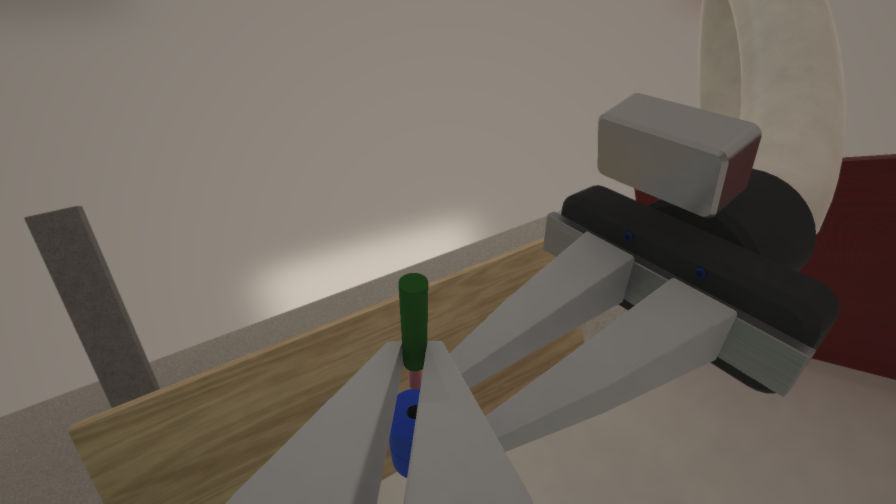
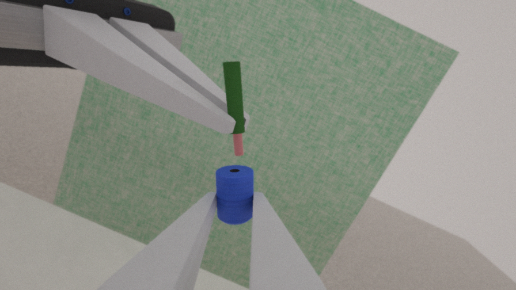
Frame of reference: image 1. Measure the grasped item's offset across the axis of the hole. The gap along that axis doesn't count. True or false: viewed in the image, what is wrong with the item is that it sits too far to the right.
True
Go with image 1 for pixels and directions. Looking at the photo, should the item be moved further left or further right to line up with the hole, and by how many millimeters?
Further left, 1 mm
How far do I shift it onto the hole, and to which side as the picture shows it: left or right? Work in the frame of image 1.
1 mm to the left
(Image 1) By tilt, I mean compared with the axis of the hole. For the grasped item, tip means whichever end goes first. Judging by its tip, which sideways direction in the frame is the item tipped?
Left
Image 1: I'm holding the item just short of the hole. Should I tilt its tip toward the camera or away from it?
Toward the camera.
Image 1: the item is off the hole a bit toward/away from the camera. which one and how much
away, 3 mm
